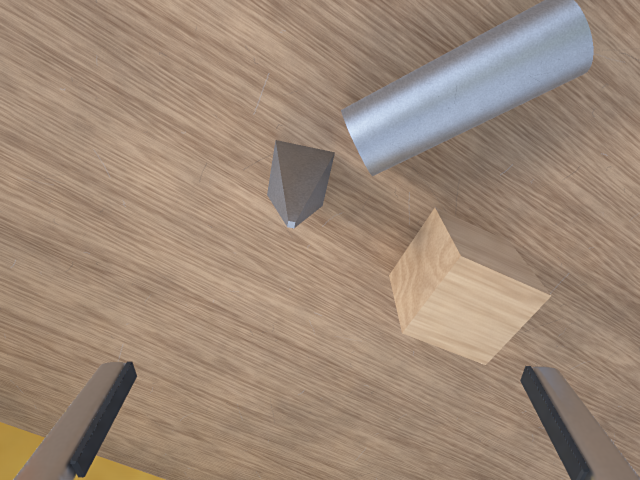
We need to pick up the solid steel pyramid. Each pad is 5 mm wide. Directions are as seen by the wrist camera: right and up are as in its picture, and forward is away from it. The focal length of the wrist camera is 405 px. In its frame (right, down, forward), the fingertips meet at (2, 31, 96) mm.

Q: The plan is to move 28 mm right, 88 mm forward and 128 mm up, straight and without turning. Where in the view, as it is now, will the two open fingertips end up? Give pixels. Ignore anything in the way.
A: (283, 27) and (486, 26)

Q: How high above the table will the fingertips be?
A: 42 mm

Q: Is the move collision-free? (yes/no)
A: yes
